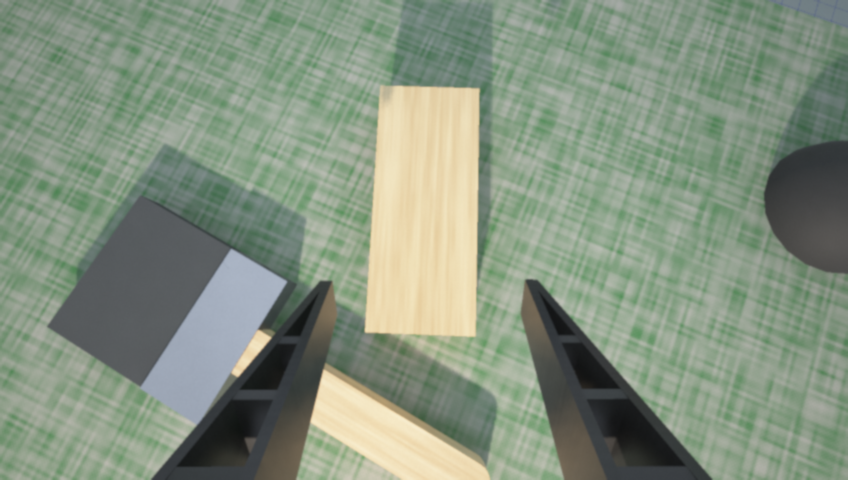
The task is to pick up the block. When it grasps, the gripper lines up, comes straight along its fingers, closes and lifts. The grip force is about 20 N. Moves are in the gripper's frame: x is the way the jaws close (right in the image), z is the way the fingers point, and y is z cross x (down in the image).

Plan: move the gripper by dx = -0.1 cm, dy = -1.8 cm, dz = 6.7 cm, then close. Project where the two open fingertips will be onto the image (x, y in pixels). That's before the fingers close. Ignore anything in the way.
[358, 156] and [489, 154]

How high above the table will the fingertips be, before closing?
1.9 cm

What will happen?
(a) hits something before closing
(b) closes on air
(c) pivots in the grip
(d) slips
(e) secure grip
e

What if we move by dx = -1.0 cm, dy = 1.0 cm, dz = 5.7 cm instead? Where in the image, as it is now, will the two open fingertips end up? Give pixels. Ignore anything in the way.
[339, 231] and [466, 230]

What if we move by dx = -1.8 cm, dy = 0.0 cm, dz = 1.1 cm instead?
[280, 275] and [453, 274]
